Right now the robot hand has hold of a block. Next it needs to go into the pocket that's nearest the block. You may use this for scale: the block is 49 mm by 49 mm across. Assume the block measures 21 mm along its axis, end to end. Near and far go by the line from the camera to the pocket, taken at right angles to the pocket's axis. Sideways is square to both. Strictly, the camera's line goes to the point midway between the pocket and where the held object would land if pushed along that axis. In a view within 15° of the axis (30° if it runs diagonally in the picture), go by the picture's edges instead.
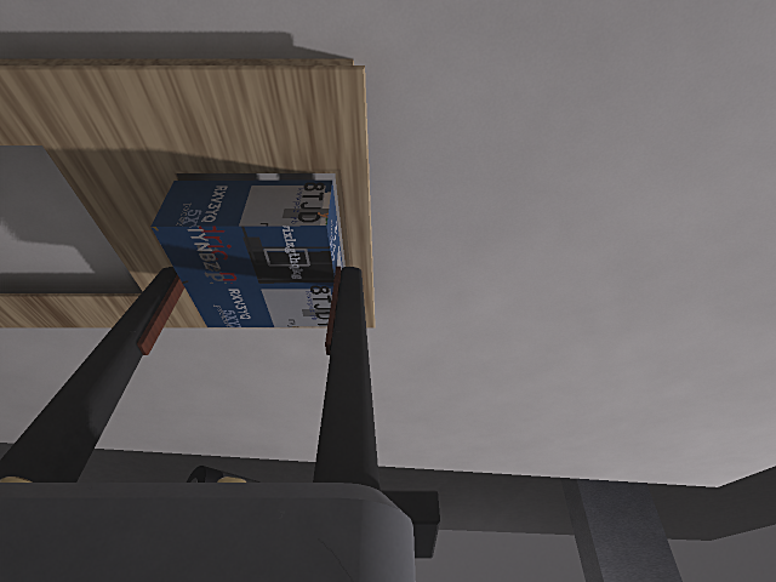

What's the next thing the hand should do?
It's lined up and straight, so push it straight in.

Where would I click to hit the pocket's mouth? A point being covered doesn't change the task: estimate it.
[271, 234]

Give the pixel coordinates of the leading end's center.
[270, 238]

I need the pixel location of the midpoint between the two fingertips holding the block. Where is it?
[262, 271]

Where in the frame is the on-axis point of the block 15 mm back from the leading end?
[262, 269]

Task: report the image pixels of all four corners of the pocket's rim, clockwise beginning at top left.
[173, 174], [334, 174], [346, 280], [221, 280]

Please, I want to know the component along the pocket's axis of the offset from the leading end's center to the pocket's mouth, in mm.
2

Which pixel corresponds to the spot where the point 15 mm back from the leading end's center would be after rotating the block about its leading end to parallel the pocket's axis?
[262, 269]

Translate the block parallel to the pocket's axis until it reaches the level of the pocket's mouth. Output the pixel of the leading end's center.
[271, 234]

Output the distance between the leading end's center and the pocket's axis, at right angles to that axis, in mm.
0
